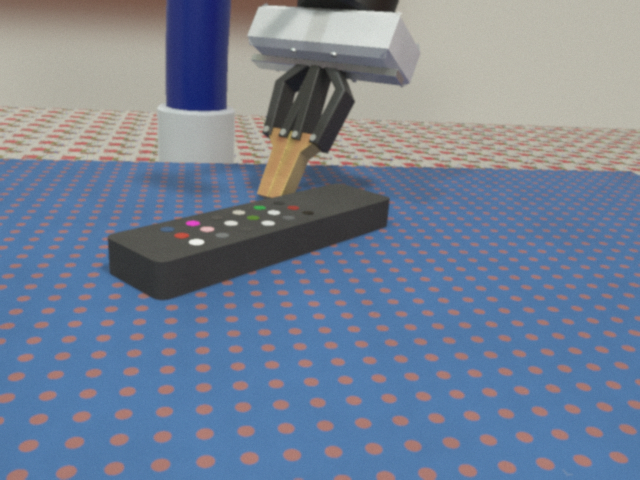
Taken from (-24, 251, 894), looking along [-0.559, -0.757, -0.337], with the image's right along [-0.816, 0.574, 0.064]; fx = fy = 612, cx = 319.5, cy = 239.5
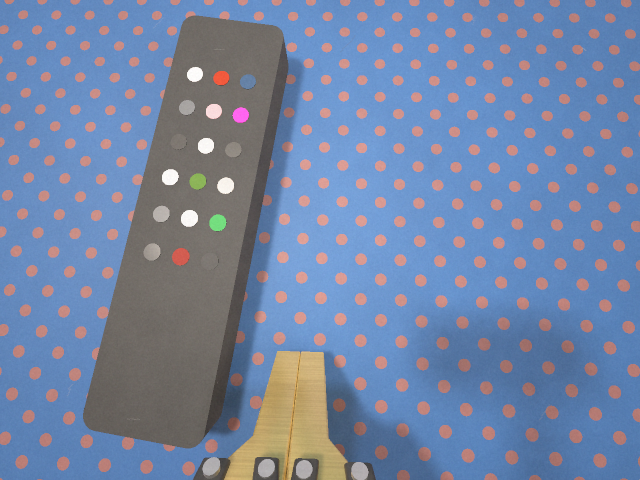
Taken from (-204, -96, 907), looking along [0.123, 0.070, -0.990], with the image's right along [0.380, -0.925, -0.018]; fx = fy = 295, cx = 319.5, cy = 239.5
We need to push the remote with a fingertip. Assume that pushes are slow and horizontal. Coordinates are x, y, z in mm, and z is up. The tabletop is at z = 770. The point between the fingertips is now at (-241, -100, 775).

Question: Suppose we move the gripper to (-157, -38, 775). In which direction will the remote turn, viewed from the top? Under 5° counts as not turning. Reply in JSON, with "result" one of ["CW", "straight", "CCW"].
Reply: {"result": "CCW"}

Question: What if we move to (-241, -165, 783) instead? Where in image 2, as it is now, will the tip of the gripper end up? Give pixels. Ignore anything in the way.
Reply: (455, 439)
